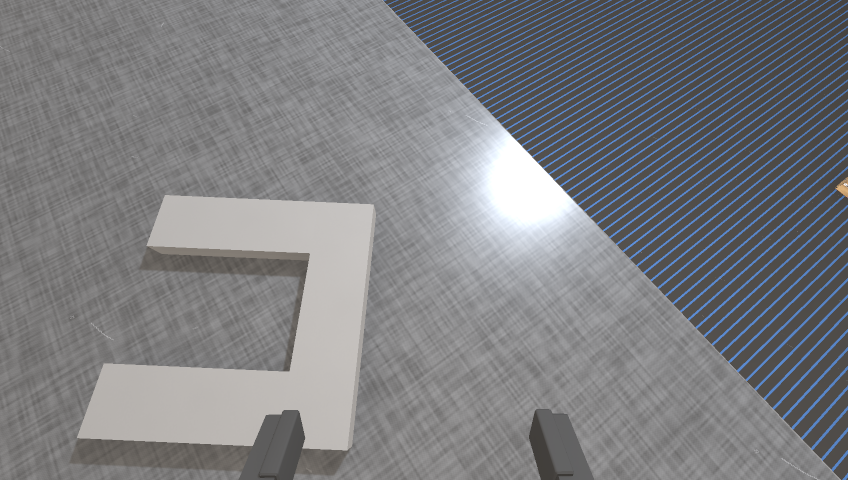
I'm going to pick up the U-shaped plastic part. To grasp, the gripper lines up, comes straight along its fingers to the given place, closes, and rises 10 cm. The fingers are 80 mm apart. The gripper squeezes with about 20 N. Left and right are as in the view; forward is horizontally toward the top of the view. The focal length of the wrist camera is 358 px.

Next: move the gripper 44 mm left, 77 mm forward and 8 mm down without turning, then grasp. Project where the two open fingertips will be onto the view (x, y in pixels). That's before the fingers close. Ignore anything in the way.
(232, 230) and (410, 230)

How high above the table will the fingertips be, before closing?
36 mm

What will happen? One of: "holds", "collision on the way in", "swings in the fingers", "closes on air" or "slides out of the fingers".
closes on air
